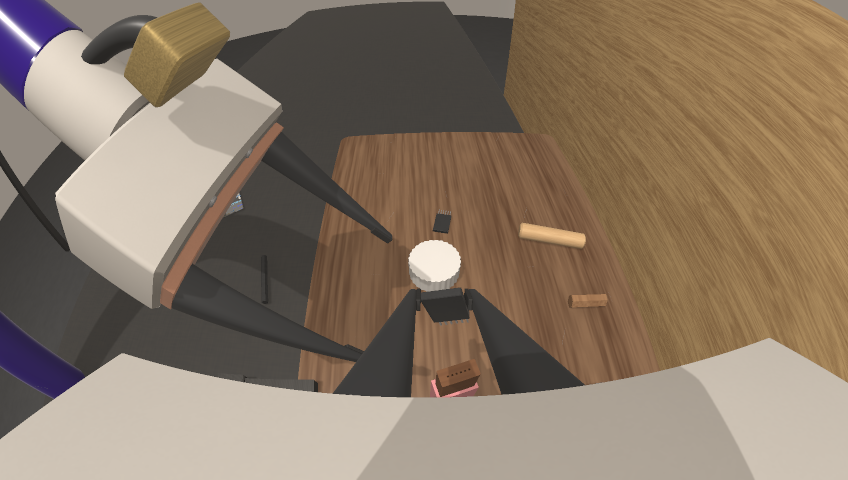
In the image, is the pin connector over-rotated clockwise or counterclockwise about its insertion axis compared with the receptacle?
clockwise
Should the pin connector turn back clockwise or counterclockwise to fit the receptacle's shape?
counterclockwise
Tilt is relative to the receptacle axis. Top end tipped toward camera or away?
toward
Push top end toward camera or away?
away
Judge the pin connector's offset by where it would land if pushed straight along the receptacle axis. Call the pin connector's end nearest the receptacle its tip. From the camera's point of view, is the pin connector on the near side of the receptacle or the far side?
The far side.
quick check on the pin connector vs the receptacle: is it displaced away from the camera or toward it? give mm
away from the camera, 10.9 mm
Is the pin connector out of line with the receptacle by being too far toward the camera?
No
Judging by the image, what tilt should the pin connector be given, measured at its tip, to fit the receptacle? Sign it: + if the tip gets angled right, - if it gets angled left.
-13°
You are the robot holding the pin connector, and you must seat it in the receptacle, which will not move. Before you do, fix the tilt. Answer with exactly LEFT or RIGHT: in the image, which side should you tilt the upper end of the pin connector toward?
RIGHT
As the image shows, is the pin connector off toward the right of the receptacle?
No
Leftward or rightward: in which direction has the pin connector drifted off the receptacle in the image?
Leftward
